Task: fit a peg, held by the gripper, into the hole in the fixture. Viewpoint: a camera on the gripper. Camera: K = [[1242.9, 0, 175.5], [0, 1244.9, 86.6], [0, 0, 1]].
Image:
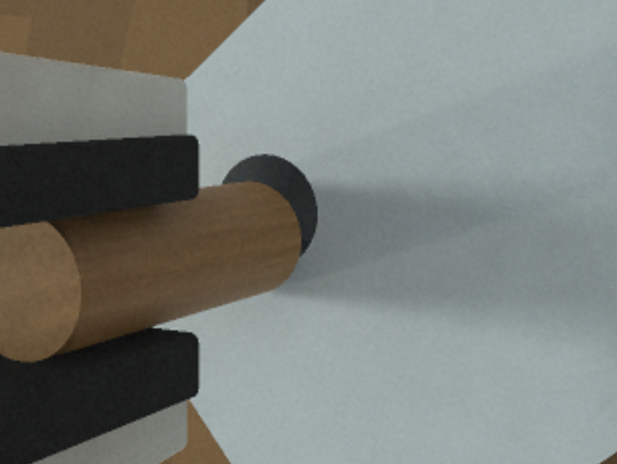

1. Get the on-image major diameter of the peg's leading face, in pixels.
113
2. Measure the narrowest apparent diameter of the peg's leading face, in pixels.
97
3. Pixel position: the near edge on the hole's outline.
[316, 201]
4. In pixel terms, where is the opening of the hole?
[265, 211]
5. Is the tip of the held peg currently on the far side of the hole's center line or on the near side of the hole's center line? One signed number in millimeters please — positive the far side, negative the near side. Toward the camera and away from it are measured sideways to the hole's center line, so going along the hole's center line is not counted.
2
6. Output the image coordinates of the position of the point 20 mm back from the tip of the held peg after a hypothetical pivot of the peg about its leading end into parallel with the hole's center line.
[147, 259]
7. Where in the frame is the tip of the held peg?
[250, 237]
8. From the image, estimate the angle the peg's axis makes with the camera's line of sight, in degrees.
29
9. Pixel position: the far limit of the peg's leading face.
[203, 246]
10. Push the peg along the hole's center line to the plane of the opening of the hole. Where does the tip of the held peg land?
[257, 236]
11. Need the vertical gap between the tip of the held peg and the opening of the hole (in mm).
1
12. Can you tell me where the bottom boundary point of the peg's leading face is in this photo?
[262, 293]
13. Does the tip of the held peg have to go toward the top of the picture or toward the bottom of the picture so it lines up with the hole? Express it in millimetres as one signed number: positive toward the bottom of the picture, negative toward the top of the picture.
-2
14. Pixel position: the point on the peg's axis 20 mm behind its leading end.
[147, 259]
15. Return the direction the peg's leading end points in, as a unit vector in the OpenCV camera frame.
[0.53, 0.00, 0.85]
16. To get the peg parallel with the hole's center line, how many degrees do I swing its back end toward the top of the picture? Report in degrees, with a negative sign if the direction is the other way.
0
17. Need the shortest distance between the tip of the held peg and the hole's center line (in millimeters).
3
